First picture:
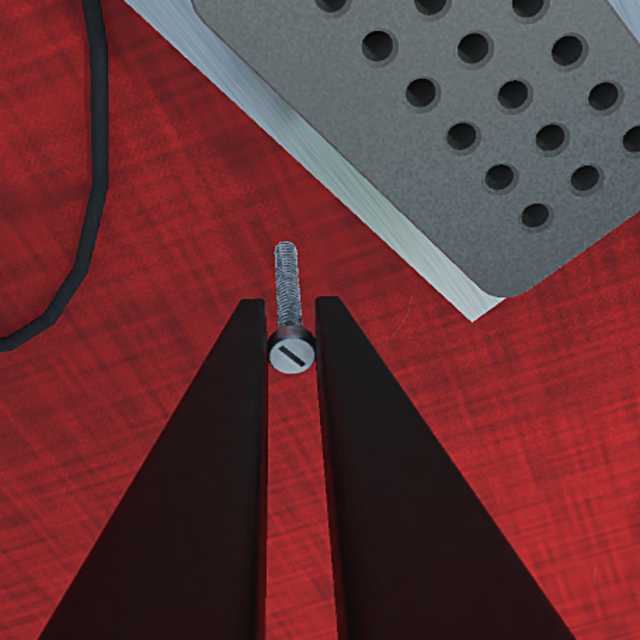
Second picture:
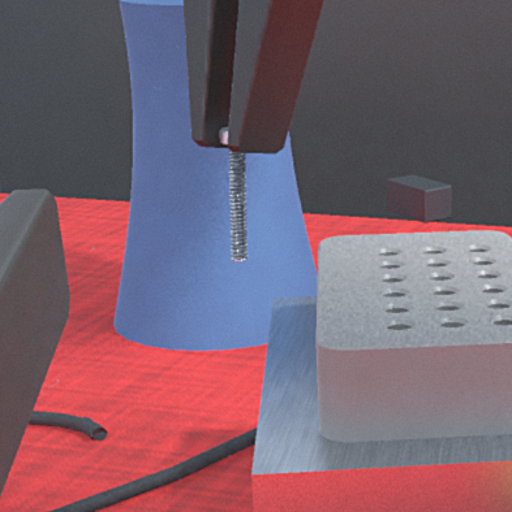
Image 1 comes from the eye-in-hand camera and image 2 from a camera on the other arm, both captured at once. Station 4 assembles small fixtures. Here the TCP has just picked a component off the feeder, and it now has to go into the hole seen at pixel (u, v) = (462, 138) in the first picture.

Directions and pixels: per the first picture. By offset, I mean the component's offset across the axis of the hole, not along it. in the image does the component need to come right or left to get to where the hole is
right
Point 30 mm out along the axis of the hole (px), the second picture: [391, 165]
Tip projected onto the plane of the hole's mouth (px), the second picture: [240, 287]
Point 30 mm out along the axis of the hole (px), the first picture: [495, 227]
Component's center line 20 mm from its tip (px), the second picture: [237, 175]
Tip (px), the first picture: [285, 249]
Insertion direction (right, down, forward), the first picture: [-0.08, -0.59, 0.81]
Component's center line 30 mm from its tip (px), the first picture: [292, 352]
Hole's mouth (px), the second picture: [394, 292]
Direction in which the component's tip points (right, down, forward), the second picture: [-0.02, 0.97, 0.22]
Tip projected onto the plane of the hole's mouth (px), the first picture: [284, 229]
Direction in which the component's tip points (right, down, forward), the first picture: [-0.09, -0.57, 0.82]

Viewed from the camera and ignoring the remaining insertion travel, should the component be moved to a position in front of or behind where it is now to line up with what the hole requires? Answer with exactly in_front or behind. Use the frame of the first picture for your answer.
in_front

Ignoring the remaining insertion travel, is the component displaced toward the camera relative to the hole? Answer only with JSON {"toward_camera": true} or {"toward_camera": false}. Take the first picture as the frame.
{"toward_camera": false}
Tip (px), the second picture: [239, 259]

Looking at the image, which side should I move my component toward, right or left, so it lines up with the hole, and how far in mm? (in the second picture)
Right, 35.3 mm

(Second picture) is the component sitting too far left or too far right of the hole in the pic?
too far left
